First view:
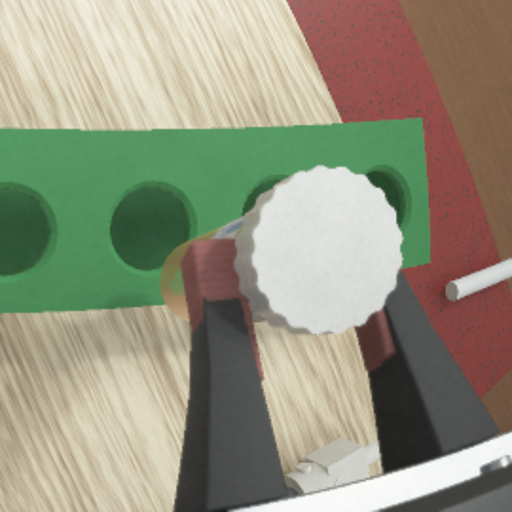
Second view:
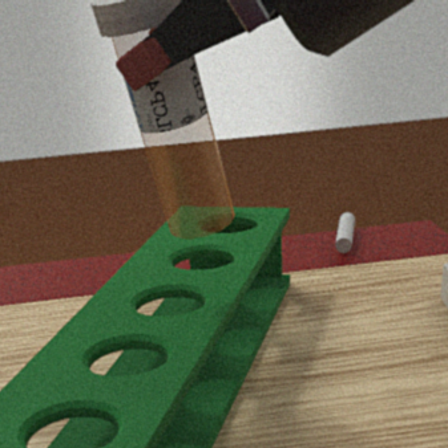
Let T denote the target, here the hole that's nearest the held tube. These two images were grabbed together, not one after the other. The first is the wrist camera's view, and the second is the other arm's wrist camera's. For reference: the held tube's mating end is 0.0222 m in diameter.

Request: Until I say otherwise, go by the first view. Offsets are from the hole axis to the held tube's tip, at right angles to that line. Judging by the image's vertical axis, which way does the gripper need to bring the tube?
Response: Up
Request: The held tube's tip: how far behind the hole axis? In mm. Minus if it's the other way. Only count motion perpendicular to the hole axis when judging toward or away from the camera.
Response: 4.5
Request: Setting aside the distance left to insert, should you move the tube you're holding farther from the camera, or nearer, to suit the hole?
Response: Nearer
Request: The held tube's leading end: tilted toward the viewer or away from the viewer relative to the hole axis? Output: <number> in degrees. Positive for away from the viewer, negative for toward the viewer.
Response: 10
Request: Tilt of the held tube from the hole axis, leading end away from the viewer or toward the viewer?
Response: away
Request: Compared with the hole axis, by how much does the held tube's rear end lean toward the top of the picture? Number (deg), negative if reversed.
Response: 7
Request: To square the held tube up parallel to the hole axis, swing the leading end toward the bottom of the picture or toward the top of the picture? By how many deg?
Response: up, 7°
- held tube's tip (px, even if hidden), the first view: [201, 280]
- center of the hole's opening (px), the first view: [153, 228]
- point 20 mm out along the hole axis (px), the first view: [181, 229]
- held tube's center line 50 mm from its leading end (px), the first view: [275, 263]
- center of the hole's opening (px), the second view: [169, 299]
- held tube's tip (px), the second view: [202, 224]
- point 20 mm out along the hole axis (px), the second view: [164, 245]
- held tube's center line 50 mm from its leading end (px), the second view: [160, 74]
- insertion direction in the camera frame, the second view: [0.07, 0.86, 0.51]
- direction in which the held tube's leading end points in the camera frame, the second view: [0.25, 0.78, 0.58]
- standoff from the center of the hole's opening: 27.0 mm
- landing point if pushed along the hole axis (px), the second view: [208, 298]
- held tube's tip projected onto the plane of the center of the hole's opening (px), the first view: [160, 273]
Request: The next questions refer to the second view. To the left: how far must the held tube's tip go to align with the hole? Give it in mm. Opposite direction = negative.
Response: 13.6
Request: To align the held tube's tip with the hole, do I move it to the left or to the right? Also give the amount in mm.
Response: left, 13.6 mm
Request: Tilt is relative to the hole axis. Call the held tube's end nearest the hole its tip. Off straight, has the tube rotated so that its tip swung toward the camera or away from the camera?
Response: Away from the camera
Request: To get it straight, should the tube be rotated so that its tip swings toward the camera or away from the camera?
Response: Toward the camera
